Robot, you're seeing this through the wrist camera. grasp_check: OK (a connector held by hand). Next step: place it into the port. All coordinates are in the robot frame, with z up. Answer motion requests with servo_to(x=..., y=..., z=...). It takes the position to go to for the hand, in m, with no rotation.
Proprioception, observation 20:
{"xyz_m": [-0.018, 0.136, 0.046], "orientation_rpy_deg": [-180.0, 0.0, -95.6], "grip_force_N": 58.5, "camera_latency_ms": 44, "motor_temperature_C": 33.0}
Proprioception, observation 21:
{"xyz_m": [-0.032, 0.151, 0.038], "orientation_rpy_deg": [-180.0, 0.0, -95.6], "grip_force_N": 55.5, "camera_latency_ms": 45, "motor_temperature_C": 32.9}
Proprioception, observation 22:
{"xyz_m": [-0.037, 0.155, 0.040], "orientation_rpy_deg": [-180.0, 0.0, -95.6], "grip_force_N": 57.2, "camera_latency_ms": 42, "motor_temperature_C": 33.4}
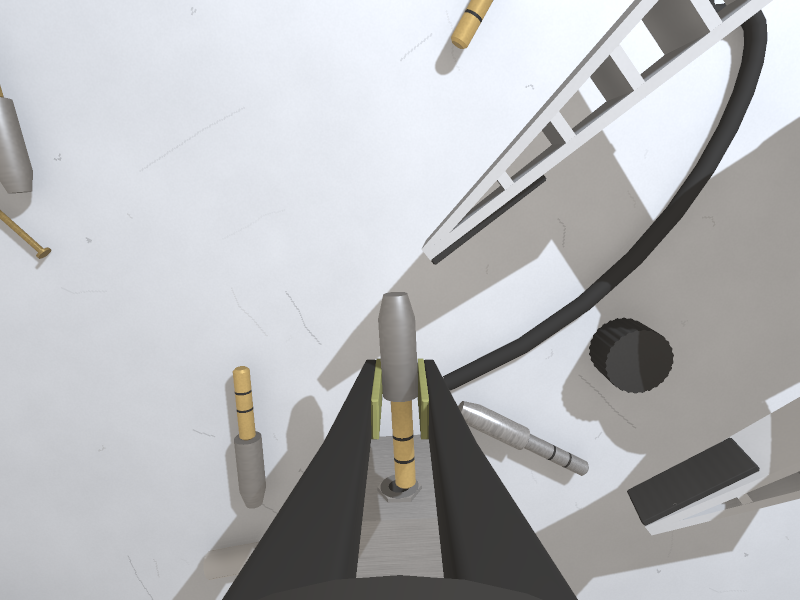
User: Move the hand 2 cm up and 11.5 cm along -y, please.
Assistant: servo_to(x=-0.037, y=0.040, z=0.060)
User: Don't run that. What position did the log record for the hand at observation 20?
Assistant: [-0.018, 0.136, 0.046]
